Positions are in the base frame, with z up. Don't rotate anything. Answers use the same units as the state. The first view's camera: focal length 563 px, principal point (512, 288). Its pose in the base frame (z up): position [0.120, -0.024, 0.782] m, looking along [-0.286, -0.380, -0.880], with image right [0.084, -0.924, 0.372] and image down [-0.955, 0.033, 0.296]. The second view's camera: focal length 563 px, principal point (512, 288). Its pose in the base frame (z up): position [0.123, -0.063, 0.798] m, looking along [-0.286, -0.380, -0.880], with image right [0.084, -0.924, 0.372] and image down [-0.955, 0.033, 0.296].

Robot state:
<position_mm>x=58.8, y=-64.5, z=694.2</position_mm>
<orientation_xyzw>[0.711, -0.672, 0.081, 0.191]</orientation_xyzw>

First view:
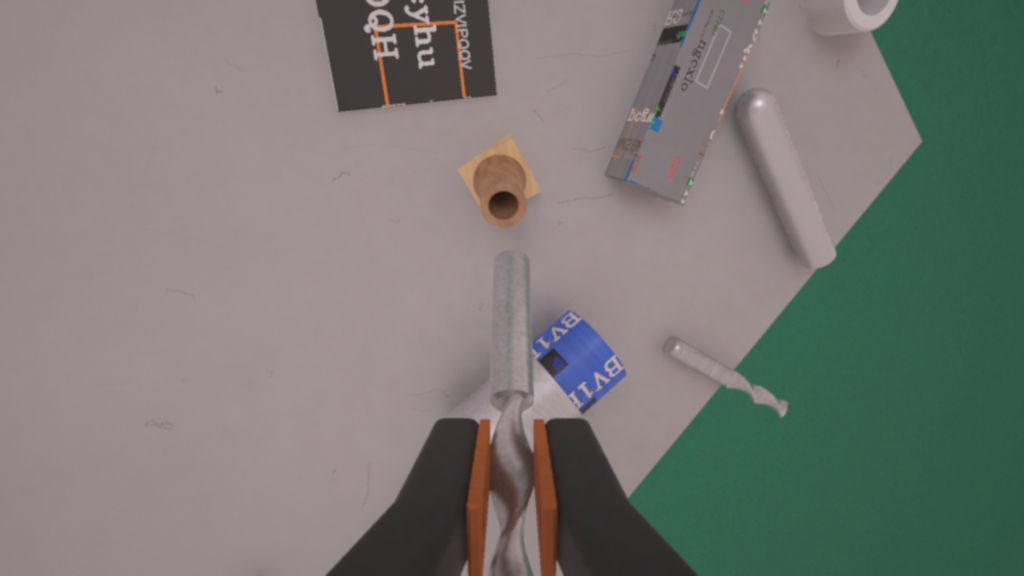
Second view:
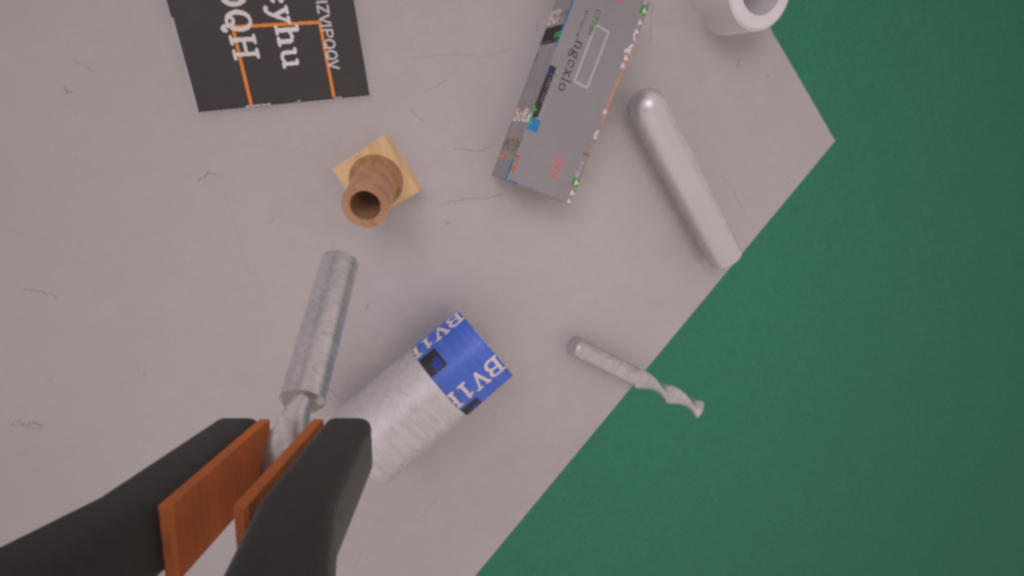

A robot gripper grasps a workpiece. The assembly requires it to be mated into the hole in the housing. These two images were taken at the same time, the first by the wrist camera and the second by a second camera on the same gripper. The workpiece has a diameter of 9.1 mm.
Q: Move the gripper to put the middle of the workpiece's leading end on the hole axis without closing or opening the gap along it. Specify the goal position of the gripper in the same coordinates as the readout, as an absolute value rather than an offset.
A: x=58.8, y=-64.6, z=694.2

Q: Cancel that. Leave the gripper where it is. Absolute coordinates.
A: x=58.8, y=-64.5, z=694.2
